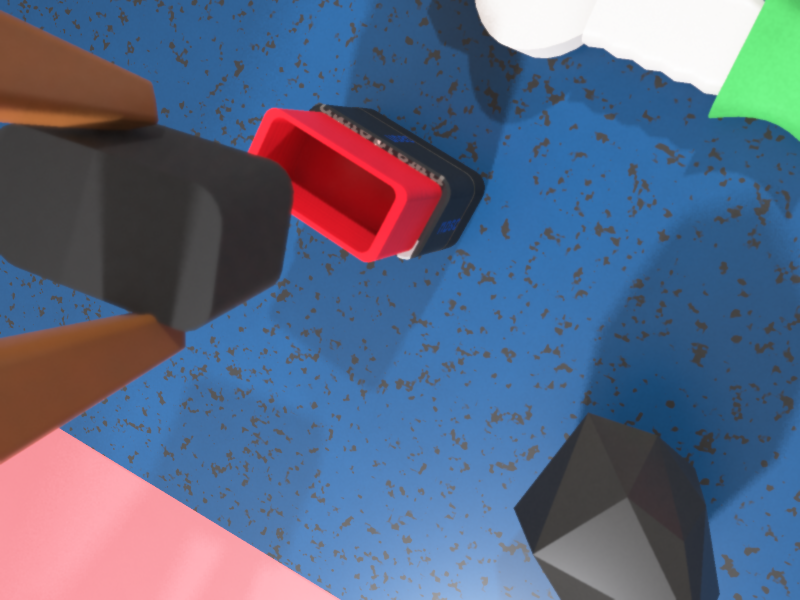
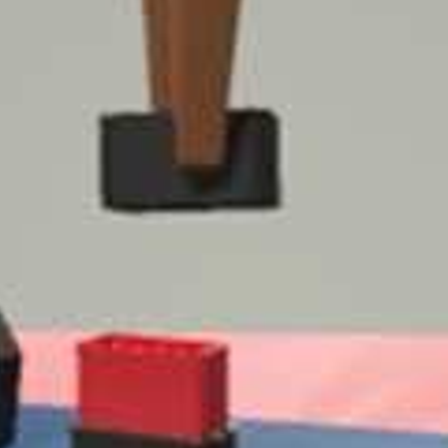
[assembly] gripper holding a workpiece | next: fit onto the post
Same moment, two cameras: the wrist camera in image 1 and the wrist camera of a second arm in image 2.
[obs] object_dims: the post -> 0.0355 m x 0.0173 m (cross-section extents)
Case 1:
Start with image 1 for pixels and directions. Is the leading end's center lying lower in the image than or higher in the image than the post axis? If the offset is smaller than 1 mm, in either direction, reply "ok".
ok

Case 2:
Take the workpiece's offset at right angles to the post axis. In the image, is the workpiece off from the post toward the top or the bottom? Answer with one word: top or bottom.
bottom

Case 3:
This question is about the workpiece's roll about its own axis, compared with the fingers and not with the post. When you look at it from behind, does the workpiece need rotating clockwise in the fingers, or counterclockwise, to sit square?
counterclockwise

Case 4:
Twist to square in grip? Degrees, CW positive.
-23°
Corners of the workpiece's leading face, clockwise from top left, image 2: (94, 207), (269, 202), (284, 209), (122, 214)
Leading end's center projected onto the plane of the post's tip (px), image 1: (278, 191)
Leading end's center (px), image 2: (192, 208)
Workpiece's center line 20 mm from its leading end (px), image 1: (105, 224)
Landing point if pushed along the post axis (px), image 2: (192, 341)
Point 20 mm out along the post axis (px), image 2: (151, 260)
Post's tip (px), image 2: (152, 342)
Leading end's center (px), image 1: (183, 199)
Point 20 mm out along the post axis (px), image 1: (269, 188)
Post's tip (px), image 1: (320, 184)

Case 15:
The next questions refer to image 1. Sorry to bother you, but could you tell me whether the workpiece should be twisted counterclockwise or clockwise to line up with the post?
Clockwise

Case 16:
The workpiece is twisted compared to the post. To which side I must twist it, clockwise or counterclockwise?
Clockwise

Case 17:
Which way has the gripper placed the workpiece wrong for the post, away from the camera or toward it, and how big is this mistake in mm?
Away from the camera, 9.9 mm.
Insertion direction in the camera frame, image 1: [0.38, -0.16, 0.91]
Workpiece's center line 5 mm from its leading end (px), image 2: (191, 187)
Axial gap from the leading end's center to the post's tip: 32.3 mm

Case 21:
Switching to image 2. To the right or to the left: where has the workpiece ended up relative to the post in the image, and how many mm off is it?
To the right, 9.8 mm

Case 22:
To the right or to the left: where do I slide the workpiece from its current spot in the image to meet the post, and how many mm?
To the left, 9.8 mm
